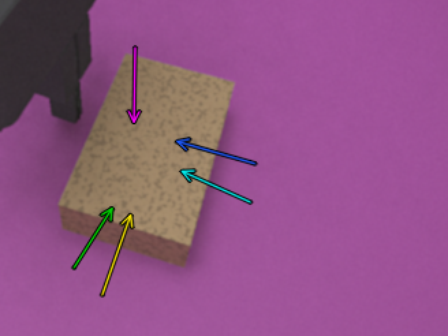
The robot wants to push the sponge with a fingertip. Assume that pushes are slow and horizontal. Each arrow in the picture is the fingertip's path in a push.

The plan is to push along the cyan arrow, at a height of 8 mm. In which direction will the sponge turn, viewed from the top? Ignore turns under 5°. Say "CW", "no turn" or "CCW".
no turn
